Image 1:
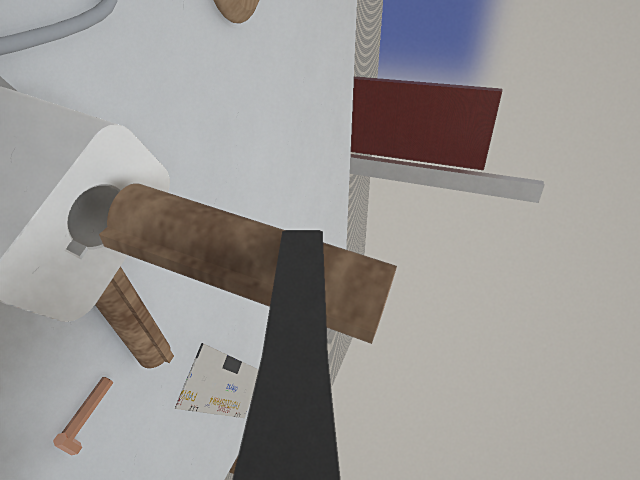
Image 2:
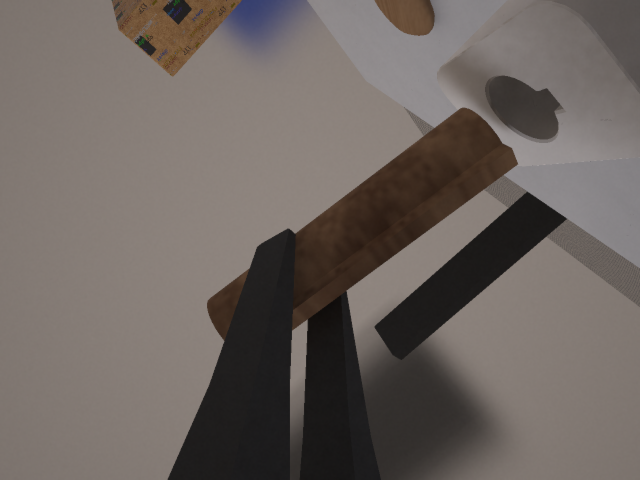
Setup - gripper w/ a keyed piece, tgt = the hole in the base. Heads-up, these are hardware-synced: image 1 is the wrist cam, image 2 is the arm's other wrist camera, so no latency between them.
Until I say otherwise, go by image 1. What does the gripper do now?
Tilt the keyed piece's back end 4.0 deg toward the bottom of the picture and 7.9 deg nearer to the camera, pivoting on its tip. Turn it 24.5 deg anticlockwise, as seen from its back end. Move the keyed piece 5.7 mm toward the bottom of the picture and 1.2 mm nearer to the camera. Then guide it straight in.
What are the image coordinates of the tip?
(130,213)
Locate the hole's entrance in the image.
(99,217)
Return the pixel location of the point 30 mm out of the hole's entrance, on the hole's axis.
(159,243)
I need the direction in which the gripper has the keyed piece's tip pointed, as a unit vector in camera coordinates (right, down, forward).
[-0.93, -0.30, 0.21]
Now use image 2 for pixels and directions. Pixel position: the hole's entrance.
(520,110)
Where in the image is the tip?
(482,139)
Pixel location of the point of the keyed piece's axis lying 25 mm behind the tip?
(415,189)
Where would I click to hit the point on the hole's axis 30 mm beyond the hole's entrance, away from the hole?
(447,182)
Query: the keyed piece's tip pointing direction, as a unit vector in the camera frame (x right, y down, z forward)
[0.80, -0.60, -0.08]
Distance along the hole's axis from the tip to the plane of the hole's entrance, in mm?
11.4 mm
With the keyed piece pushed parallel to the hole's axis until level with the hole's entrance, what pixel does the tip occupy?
(509,113)
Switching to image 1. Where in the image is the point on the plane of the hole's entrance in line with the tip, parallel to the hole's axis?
(109,204)
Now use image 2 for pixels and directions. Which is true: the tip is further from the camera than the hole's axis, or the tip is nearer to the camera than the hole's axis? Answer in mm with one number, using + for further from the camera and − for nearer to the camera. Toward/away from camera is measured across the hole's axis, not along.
5.6
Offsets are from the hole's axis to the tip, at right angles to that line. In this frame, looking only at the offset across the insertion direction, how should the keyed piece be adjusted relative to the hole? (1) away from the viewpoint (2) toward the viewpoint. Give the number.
2
